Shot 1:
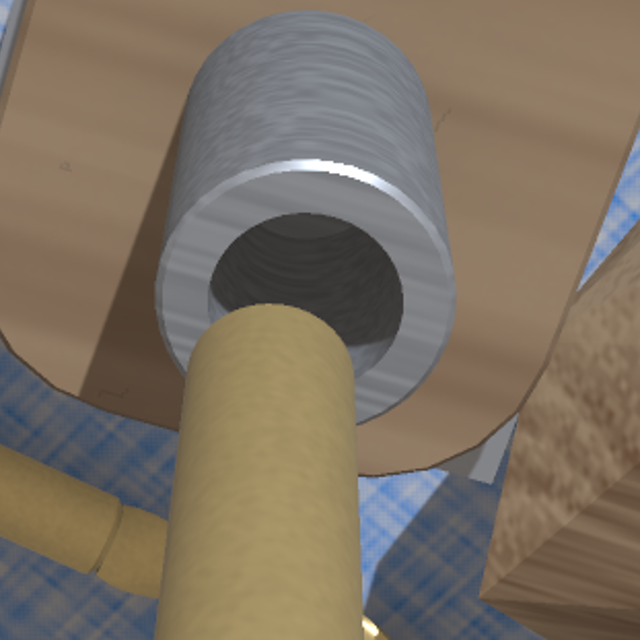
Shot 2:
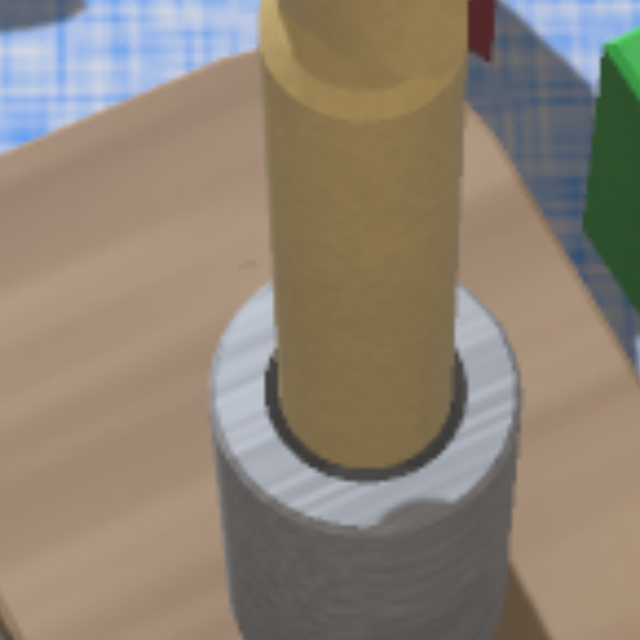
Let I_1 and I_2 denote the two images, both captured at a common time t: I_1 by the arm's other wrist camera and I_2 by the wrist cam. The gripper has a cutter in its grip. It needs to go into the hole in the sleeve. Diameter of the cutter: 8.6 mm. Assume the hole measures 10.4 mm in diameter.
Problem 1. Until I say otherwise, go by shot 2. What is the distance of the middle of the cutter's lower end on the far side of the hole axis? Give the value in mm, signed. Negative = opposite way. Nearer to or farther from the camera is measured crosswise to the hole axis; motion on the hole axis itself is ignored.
-2

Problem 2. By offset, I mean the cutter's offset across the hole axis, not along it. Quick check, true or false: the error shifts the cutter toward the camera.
True

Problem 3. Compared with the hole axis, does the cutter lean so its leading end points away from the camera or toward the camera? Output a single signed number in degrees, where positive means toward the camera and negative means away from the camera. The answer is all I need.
0

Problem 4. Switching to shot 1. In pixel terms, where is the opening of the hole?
(305, 303)

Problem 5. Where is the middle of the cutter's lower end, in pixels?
(270, 372)

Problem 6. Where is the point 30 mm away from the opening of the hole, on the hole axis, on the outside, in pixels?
(302, 636)

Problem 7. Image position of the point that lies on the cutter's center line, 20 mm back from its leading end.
(261, 594)

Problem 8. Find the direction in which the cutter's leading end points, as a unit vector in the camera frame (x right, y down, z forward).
[0.02, -0.32, 0.95]

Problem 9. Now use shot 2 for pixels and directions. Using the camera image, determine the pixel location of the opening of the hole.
(366, 389)

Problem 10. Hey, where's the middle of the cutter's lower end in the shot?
(365, 397)

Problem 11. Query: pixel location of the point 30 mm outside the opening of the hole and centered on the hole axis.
(364, 93)

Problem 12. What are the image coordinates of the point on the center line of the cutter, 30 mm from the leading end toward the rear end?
(363, 92)

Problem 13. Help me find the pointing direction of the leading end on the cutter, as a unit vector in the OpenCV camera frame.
[-0.10, 0.33, 0.94]

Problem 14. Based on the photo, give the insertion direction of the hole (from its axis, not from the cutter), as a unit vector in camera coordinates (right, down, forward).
[-0.10, 0.33, 0.94]

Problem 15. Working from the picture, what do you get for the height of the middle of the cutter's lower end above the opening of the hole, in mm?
4 mm

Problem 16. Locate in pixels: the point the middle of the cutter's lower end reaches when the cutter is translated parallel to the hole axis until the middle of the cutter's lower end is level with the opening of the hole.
(365, 434)

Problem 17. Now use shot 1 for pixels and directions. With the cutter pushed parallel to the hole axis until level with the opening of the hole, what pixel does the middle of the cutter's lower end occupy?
(272, 333)

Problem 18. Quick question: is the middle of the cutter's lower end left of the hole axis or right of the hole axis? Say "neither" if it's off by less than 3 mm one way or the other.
neither

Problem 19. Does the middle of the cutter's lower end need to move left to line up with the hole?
No
